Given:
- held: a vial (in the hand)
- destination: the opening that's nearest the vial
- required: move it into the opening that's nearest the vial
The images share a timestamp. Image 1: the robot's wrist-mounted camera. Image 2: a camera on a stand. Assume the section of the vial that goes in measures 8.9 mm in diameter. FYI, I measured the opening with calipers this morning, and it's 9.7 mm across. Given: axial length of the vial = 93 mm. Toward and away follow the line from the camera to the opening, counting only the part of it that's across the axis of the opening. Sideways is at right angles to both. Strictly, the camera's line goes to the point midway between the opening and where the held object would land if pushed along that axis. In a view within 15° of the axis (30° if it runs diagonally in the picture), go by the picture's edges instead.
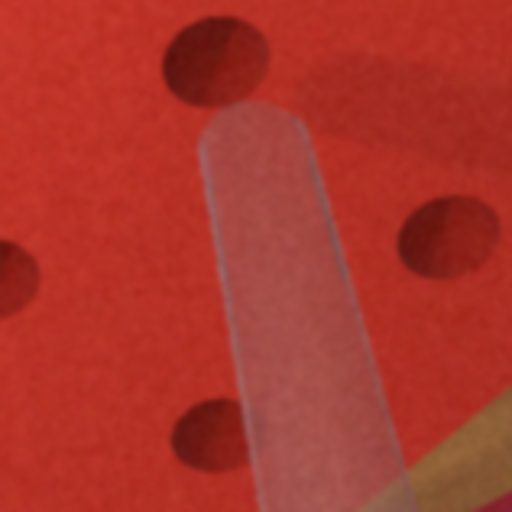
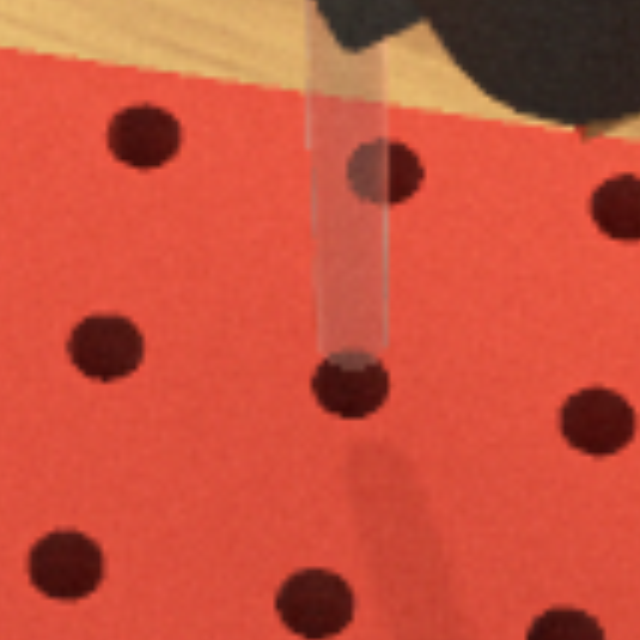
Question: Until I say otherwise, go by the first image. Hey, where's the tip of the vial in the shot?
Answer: (253, 142)

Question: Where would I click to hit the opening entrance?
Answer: (215, 62)

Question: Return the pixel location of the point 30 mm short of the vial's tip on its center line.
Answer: (312, 402)

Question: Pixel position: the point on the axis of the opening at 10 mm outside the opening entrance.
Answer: (248, 125)

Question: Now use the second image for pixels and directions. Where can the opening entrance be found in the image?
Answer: (350, 384)

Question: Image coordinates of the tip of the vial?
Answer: (352, 341)

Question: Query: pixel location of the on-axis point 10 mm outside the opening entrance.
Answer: (356, 345)

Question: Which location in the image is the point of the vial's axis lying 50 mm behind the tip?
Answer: (346, 78)

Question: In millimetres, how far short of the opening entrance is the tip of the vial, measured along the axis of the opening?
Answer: 11.5 mm

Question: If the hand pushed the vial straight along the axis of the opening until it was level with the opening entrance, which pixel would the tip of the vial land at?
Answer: (345, 386)

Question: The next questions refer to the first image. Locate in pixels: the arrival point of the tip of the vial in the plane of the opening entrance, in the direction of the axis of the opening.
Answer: (215, 69)

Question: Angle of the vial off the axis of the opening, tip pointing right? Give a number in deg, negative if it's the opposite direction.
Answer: +8

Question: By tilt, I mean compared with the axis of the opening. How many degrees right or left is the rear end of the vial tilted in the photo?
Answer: 8° left.

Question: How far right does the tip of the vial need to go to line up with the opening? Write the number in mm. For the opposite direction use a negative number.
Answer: +0.4

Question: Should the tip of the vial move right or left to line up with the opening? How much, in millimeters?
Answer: right, 0.4 mm

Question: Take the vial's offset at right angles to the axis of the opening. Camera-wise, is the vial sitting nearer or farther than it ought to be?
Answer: farther

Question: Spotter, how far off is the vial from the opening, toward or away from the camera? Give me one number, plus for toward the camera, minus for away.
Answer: -0.6 mm

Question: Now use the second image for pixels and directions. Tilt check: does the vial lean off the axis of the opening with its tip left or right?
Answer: right

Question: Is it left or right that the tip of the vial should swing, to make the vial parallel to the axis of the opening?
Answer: left
